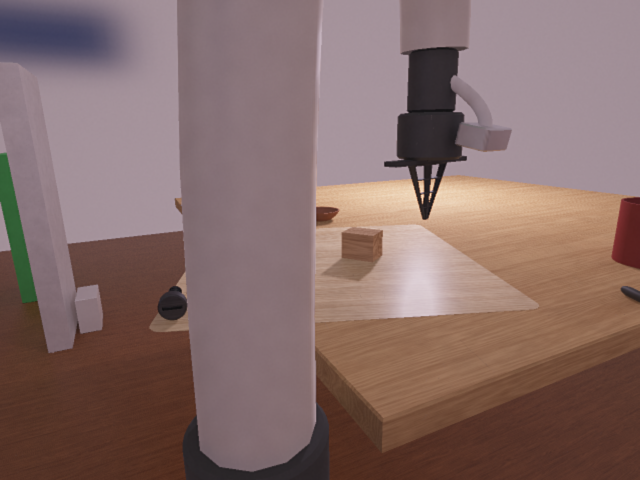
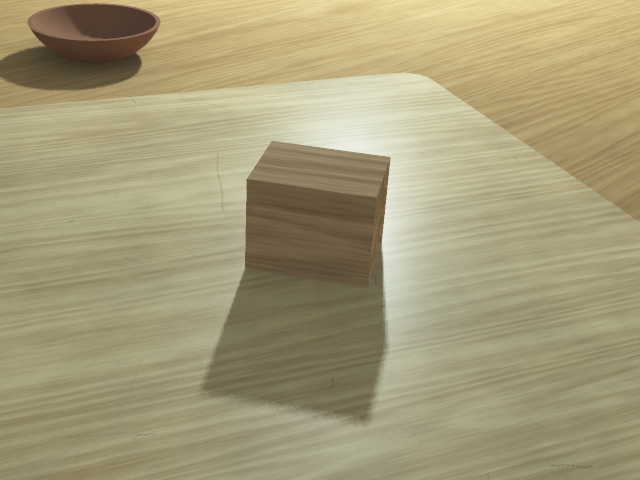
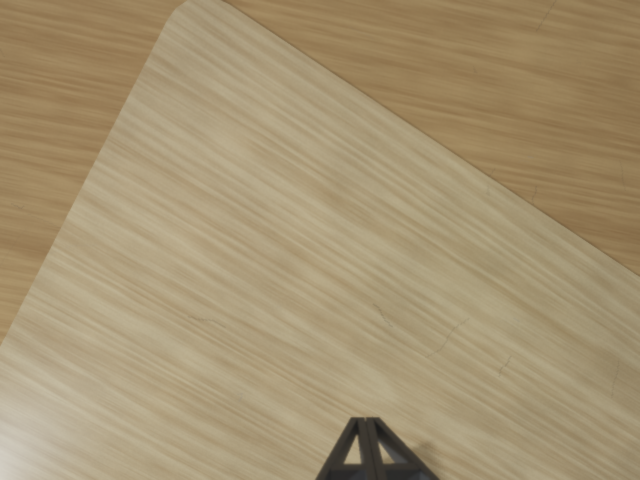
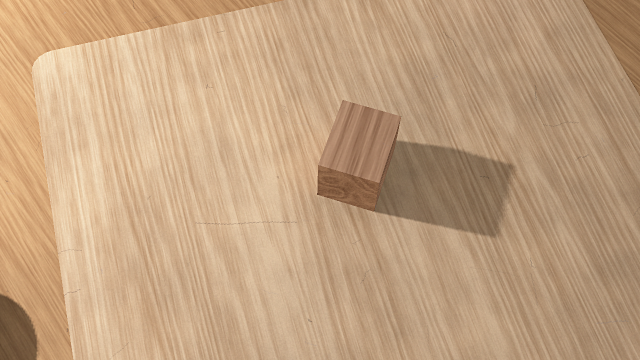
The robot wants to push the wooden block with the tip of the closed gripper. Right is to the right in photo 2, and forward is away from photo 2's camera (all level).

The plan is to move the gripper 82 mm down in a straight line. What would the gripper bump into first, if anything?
Nothing
